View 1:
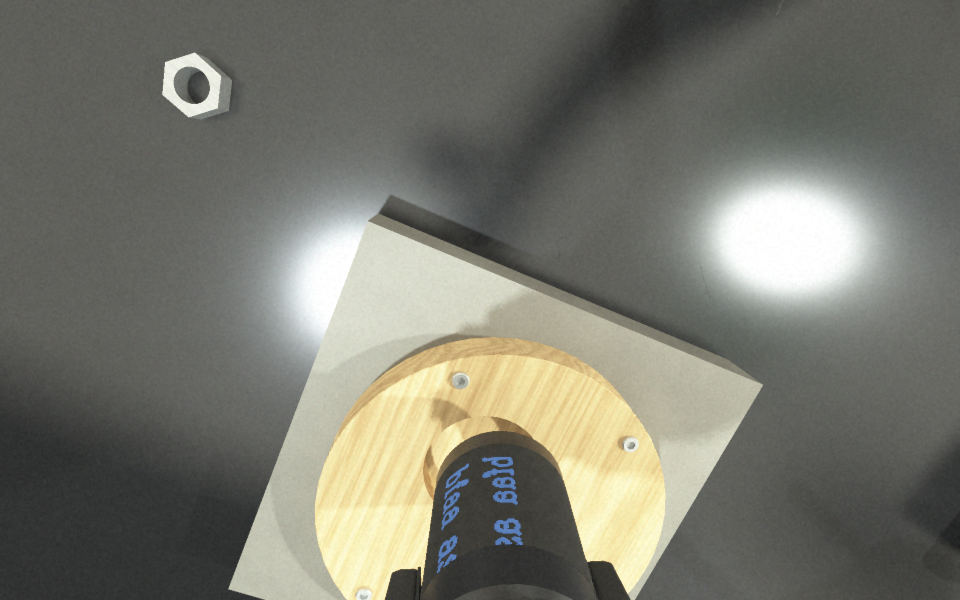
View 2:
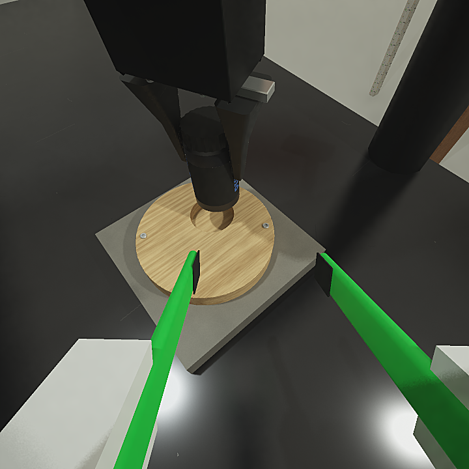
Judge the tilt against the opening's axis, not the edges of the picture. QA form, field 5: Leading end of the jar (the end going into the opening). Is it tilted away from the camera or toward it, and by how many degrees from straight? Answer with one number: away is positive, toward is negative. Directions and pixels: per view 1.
2°
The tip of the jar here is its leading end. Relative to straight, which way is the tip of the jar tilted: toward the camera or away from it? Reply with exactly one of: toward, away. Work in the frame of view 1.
away
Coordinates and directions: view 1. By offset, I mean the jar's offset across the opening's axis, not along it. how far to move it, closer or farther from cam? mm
farther, 7.1 mm
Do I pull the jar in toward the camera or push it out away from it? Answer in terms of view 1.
Push it out away from the camera, 7.1 mm.
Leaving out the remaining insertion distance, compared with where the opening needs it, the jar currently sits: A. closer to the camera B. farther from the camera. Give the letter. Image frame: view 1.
A
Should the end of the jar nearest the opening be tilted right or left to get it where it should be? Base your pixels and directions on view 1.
left
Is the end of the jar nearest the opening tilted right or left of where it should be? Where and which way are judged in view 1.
right
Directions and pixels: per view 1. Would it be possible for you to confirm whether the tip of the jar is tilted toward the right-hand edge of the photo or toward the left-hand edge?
It is tilted toward the right-hand edge.
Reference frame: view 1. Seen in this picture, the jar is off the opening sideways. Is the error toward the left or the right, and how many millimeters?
Toward the right, 4.8 mm
